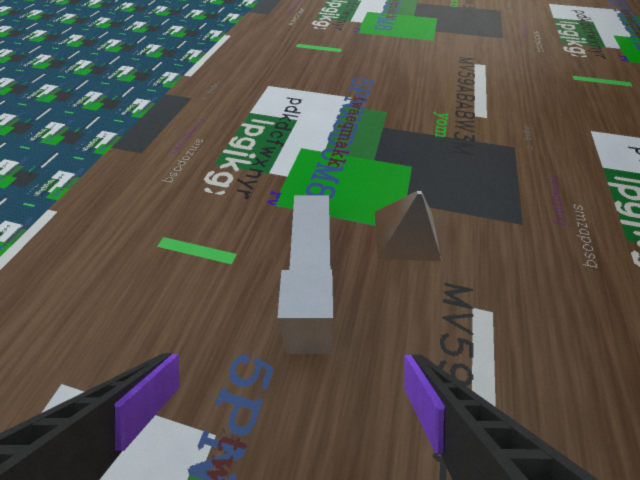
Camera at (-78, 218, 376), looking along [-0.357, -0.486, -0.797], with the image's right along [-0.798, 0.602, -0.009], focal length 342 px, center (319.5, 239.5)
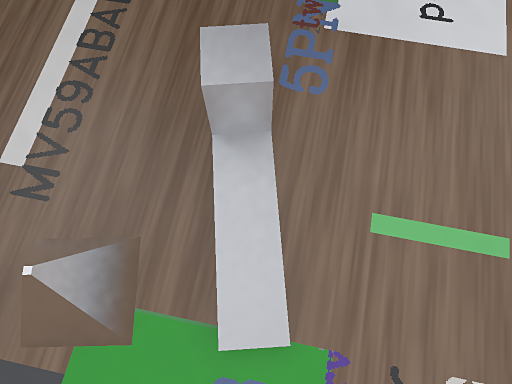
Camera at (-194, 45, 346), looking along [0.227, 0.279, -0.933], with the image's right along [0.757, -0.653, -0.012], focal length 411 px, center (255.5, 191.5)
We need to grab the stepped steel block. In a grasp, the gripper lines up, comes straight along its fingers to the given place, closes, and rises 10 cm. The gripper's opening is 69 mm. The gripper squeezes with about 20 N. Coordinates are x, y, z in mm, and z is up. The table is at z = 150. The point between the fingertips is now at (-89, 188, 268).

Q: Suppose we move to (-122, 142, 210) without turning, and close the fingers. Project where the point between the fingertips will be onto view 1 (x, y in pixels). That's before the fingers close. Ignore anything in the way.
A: (302, 296)

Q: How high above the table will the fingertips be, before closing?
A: 60 mm

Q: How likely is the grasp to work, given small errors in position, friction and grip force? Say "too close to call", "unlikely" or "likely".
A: unlikely

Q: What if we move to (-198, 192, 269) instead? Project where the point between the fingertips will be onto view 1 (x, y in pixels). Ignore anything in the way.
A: (515, 214)

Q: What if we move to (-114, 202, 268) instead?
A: (384, 358)

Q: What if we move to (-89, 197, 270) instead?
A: (310, 397)
